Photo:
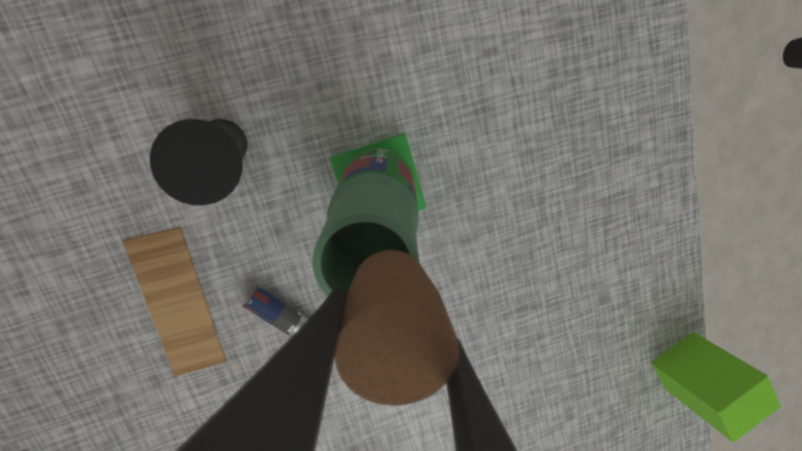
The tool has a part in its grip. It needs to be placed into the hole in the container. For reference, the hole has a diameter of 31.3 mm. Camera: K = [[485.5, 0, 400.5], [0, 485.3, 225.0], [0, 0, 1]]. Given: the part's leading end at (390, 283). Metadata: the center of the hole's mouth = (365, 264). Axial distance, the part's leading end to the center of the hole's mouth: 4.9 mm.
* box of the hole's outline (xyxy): [320, 222, 410, 304]
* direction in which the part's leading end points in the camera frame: [-0.06, -0.35, 0.93]
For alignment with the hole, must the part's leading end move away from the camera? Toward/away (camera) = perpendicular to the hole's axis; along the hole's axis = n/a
no
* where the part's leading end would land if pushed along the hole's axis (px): (390, 276)
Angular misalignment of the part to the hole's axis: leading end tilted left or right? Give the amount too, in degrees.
left, 4°
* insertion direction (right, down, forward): [-0.01, -0.32, 0.95]
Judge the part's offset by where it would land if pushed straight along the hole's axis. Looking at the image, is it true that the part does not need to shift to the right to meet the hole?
Yes
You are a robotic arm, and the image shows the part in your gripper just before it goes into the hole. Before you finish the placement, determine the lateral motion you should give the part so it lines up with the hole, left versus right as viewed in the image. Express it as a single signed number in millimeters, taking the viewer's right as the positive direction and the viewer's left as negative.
-8.9 mm
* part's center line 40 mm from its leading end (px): (397, 353)
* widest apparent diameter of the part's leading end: 72 px
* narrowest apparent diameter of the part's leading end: 63 px
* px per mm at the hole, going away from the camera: 2.7
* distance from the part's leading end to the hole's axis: 9.7 mm
